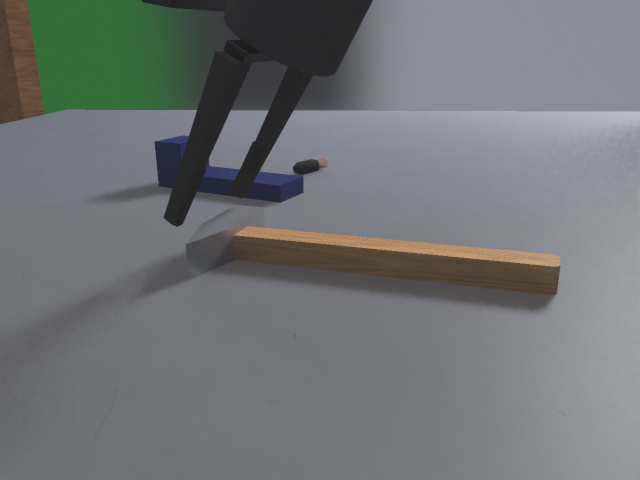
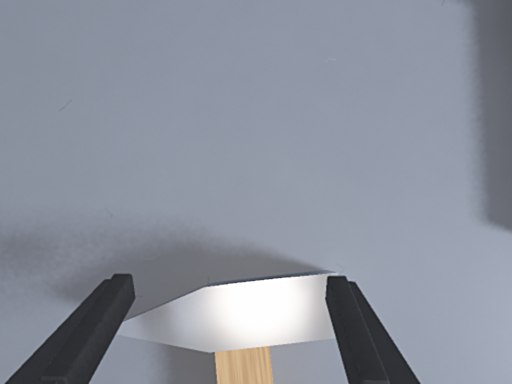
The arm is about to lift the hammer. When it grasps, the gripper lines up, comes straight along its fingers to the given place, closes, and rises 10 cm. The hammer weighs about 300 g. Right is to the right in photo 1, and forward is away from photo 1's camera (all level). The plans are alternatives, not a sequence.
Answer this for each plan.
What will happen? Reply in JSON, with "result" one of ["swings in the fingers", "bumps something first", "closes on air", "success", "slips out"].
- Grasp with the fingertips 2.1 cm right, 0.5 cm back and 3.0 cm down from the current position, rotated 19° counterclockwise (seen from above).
{"result": "bumps something first"}
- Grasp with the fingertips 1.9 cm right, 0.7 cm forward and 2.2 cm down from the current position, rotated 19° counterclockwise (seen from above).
{"result": "success"}
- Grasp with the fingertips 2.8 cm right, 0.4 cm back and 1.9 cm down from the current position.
{"result": "success"}
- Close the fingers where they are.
{"result": "closes on air"}
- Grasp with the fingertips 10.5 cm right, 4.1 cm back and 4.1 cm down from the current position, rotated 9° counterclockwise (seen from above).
{"result": "bumps something first"}
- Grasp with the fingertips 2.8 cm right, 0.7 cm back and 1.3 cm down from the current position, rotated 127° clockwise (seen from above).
{"result": "bumps something first"}
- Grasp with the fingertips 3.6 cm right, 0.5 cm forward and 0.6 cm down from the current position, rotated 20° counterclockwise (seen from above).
{"result": "closes on air"}
